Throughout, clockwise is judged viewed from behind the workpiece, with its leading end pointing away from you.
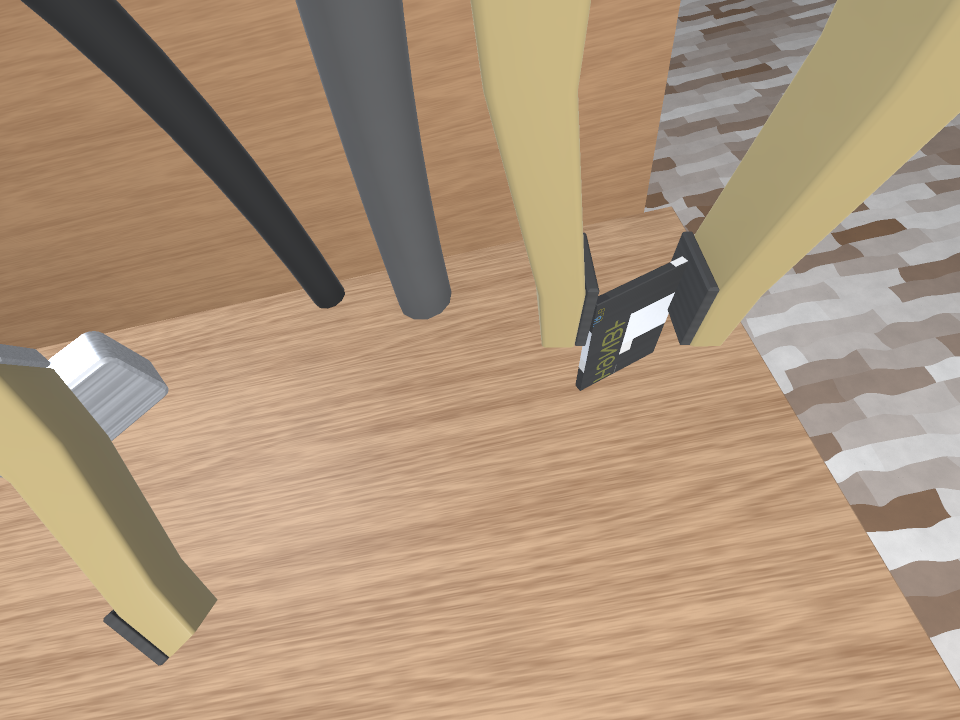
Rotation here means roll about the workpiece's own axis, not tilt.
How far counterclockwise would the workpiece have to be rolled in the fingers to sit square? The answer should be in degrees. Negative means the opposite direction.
-29
